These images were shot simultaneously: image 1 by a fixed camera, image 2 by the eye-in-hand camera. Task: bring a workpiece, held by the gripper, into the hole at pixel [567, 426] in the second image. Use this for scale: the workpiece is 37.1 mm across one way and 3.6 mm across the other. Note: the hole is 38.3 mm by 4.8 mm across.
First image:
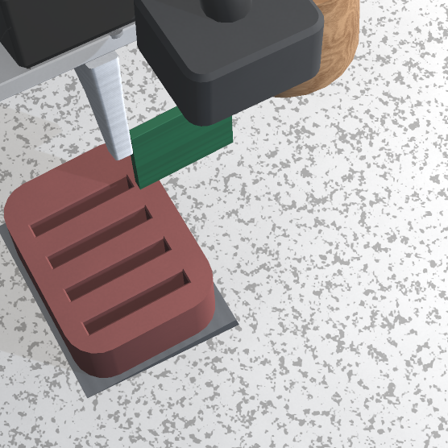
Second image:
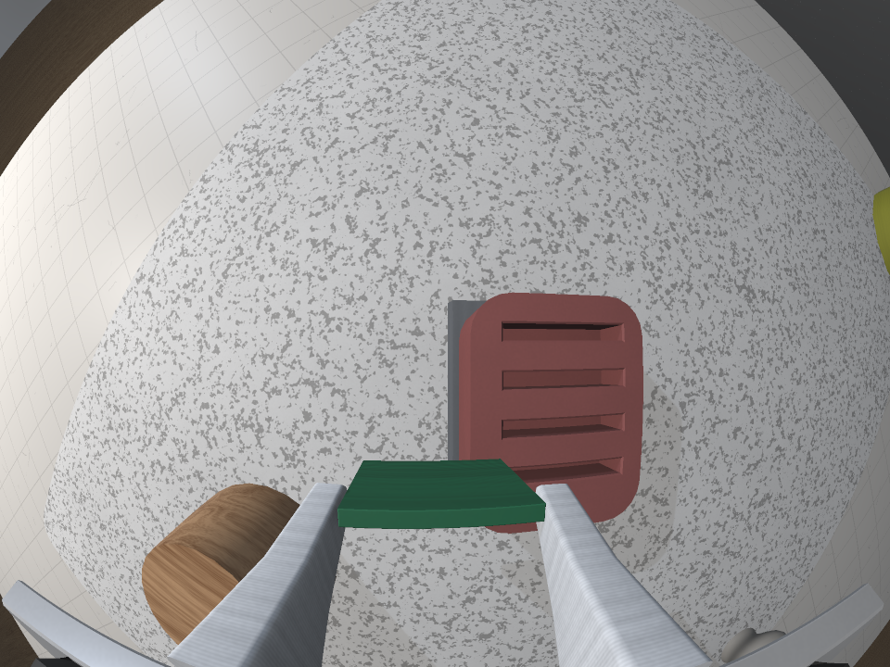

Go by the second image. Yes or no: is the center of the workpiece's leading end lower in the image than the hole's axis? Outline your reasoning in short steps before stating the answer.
Leading end at (432, 467), hole at (567, 426)
Gap along the axis ≈ 2.4 mm
Pushed straight in, it lands at (432, 464)
Its miss has a component of 32.6 px toward the bottom of the picture
Scale that way ≈ 3.46 px/mm
Offset = 32.6 / 3.46 = 9.4 mm
Answer: Yes
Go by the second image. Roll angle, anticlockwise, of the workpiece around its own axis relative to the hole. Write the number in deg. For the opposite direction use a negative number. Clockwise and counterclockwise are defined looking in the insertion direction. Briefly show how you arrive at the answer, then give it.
Across its leading end, its midline runs from (363, 466) to (500, 464)
Matched to the hole, that would run from (363, 466) to (500, 464)
So it's rolled about 0°
Answer: 0
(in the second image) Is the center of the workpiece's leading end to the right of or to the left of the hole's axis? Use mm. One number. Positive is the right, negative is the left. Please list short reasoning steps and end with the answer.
Leading end at (432, 467), hole at (567, 426)
Gap along the axis ≈ 2.4 mm
Pushed straight in, it lands at (432, 464)
Its miss has a component of 136.0 px to the left
Scale that way ≈ 3.48 px/mm
Offset = 136.0 / 3.48 = 39.1 mm
Answer: -39.1
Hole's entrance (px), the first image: (99, 236)
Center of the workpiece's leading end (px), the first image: (184, 162)
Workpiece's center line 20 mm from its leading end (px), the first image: (181, 136)
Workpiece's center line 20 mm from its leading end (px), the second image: (437, 488)
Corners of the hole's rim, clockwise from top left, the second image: (503, 421), (623, 414), (623, 430), (503, 438)
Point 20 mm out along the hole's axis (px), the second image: (598, 437)
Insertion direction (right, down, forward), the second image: [-0.08, 0.09, 0.99]
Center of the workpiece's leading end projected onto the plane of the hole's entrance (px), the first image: (184, 165)
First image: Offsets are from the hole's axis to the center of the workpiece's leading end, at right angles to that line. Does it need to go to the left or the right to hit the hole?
left
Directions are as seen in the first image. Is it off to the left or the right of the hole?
right
